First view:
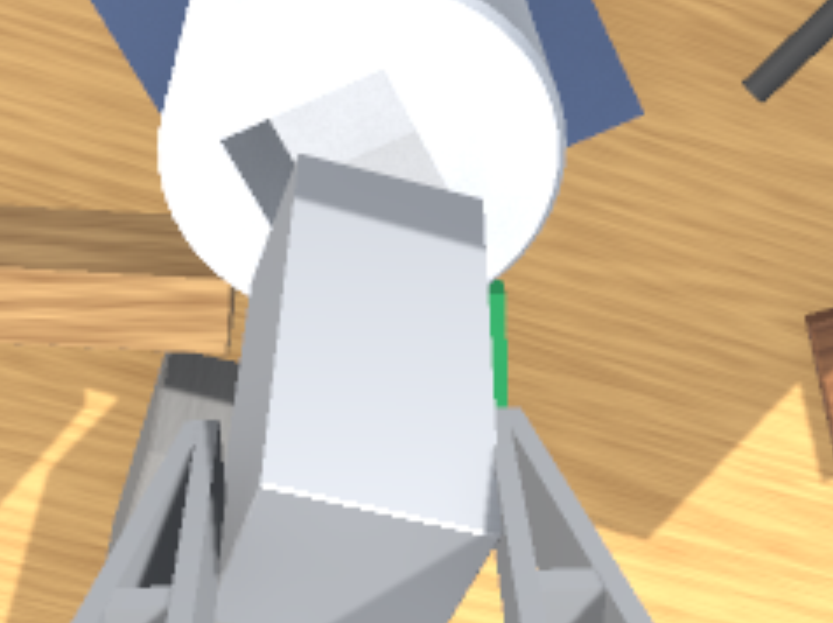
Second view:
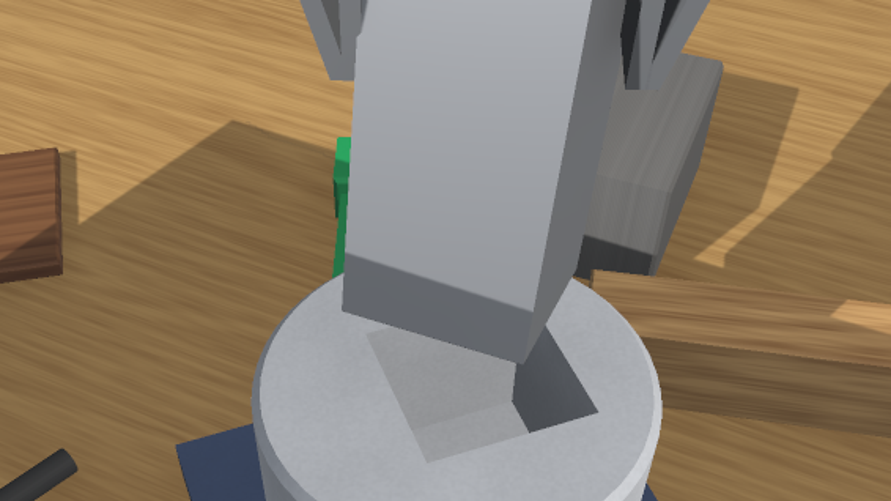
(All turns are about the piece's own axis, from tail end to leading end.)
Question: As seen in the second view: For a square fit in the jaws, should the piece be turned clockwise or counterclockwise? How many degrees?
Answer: Counterclockwise, 19°
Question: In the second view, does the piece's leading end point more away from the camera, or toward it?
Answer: Away
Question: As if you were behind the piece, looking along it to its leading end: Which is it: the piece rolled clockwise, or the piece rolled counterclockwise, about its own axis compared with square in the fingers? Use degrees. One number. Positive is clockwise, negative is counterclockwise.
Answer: 19
